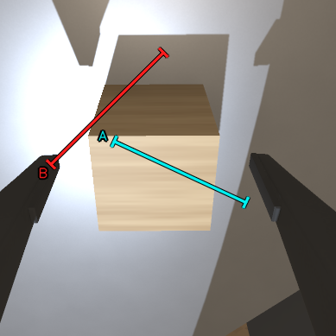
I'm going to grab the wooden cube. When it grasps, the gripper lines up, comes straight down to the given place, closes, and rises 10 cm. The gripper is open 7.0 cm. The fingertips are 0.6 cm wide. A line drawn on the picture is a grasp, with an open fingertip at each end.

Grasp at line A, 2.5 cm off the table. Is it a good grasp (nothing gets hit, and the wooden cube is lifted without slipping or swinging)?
No
